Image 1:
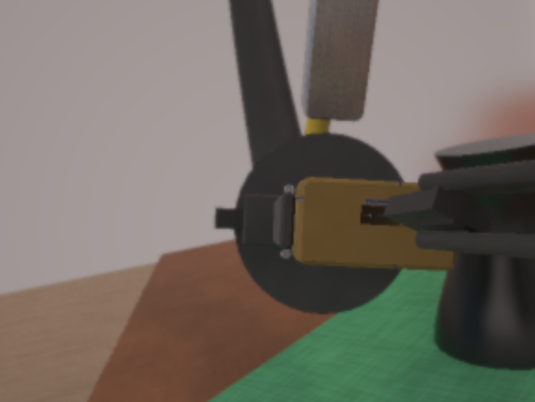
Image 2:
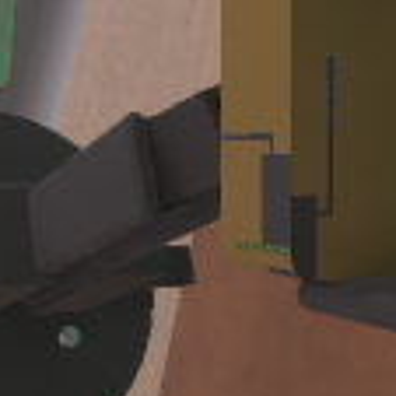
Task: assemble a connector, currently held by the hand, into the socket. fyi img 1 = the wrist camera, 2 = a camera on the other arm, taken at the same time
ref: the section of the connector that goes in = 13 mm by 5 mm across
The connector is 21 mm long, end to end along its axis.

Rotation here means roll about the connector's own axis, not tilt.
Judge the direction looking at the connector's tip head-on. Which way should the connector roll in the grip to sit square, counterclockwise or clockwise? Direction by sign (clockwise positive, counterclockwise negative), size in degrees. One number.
20
